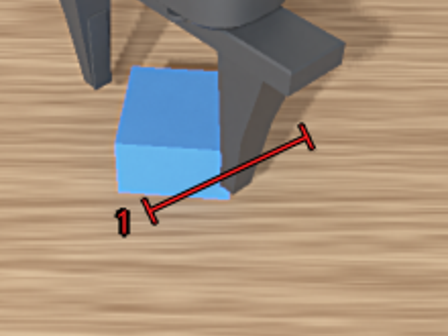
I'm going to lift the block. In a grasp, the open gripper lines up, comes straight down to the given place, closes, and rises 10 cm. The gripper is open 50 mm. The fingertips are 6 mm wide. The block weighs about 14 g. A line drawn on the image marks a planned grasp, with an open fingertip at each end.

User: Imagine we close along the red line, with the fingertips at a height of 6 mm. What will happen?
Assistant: It slips out as the fingers close.
